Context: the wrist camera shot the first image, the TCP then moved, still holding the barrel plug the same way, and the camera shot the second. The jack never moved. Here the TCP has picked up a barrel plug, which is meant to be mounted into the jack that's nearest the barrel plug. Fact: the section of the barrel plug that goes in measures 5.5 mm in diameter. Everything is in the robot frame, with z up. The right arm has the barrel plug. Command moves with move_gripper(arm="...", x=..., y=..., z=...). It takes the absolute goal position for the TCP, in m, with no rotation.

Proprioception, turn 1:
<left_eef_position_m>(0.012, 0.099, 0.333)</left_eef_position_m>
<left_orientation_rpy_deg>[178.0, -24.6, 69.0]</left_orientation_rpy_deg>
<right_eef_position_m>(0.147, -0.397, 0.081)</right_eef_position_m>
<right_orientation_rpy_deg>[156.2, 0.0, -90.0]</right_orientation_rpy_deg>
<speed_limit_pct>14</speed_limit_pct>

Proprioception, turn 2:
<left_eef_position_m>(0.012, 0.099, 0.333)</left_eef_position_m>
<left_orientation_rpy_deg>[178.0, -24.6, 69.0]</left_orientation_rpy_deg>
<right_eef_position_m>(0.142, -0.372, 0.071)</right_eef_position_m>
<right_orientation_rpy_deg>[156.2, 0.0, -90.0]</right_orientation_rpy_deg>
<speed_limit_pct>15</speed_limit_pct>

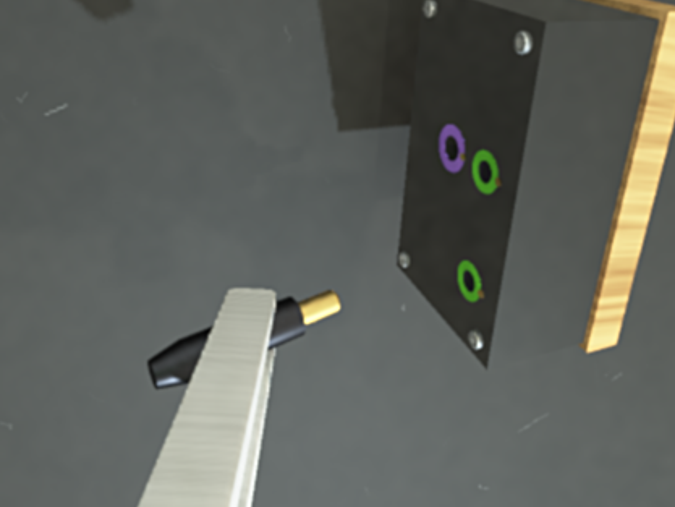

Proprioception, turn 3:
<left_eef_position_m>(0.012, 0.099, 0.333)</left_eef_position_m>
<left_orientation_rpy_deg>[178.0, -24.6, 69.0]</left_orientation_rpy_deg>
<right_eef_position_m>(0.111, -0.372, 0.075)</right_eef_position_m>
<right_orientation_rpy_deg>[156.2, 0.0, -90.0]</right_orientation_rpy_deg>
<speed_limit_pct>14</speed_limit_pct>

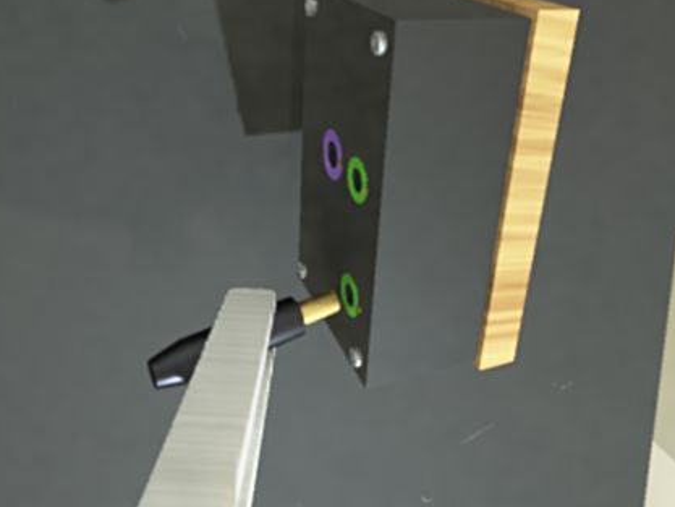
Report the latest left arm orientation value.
[178.0, -24.6, 69.0]
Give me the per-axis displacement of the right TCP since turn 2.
(-0.031, 0.000, 0.004)
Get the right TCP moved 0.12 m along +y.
move_gripper(arm="right", x=0.111, y=-0.252, z=0.075)
